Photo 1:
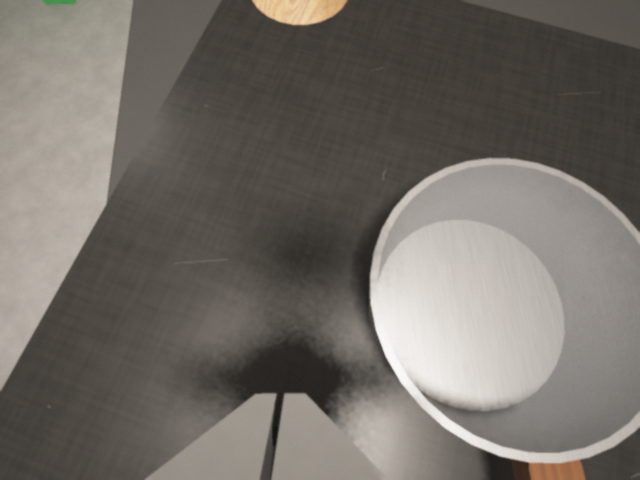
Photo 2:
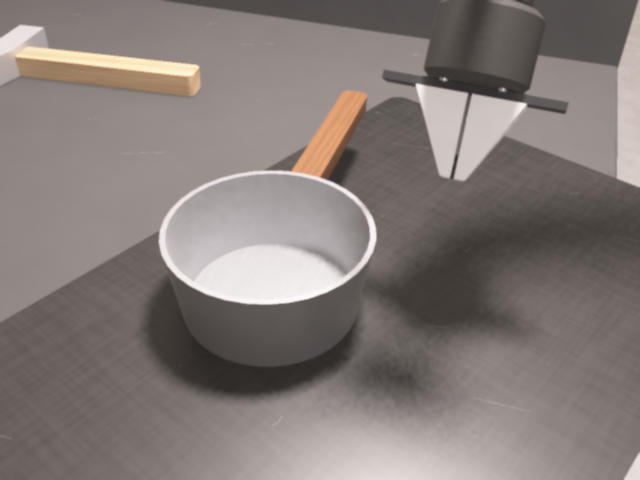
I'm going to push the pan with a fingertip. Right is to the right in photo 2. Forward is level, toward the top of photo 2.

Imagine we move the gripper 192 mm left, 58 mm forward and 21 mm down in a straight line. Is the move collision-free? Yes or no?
Yes
